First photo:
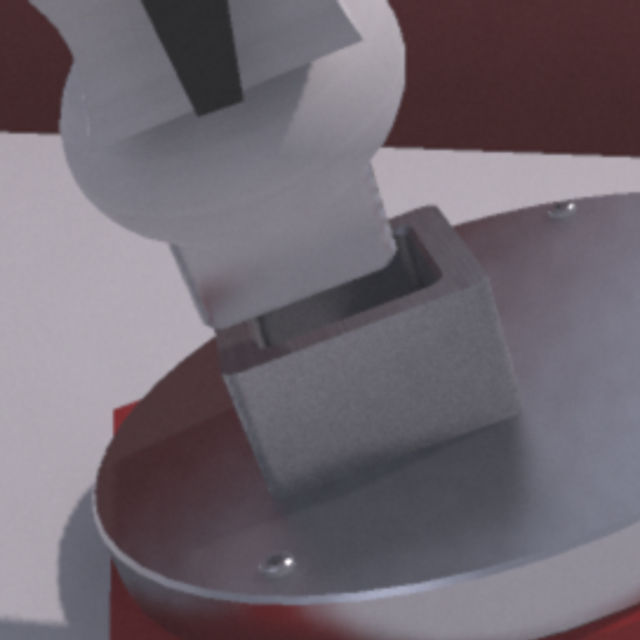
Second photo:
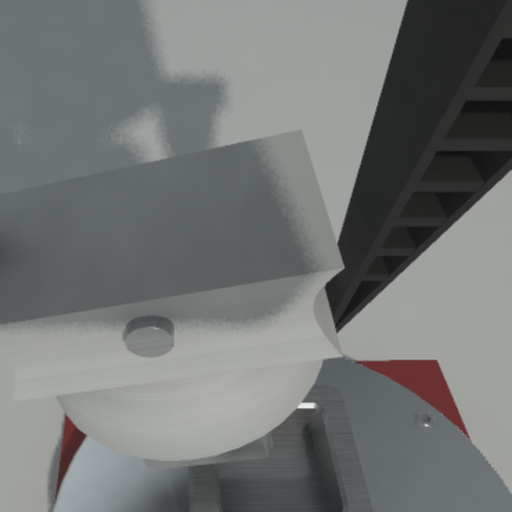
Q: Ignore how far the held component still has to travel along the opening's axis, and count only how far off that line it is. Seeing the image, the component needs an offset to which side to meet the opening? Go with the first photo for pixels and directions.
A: The right
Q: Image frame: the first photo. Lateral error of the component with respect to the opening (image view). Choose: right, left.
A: Left
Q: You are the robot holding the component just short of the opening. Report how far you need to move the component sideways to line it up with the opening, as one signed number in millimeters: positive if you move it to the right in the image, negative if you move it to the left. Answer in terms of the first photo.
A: +5.6 mm
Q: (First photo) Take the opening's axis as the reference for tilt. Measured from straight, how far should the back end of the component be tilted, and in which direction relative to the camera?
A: 13.8°, away from the camera
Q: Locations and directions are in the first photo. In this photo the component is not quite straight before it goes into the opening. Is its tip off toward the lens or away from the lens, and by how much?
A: Away from the lens, 13.8°
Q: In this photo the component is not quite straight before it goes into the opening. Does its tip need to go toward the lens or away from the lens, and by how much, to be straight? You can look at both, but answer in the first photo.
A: Toward the lens, 13.8°
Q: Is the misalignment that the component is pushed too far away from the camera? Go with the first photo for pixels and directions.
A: No
